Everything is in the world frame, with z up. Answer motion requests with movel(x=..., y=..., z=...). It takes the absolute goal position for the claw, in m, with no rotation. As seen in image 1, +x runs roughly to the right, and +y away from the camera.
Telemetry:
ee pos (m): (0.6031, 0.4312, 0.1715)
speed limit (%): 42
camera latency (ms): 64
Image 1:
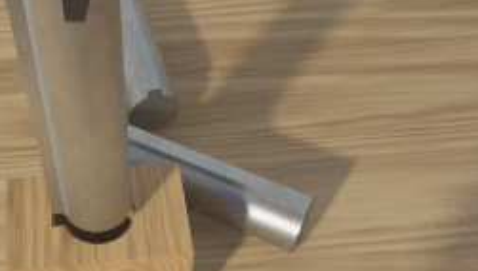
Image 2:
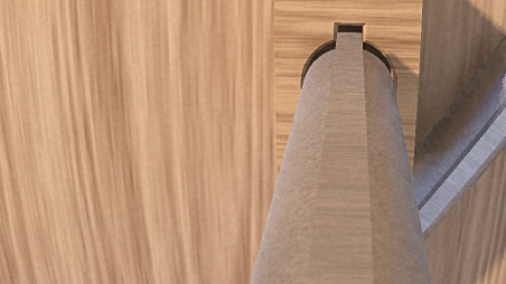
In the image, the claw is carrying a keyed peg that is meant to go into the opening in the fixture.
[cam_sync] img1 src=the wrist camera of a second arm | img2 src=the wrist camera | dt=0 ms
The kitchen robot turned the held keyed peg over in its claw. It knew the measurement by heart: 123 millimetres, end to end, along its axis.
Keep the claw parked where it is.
movel(x=0.6031, y=0.4312, z=0.1715)

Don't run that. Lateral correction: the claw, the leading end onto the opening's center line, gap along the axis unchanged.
movel(x=0.6031, y=0.4313, z=0.1715)
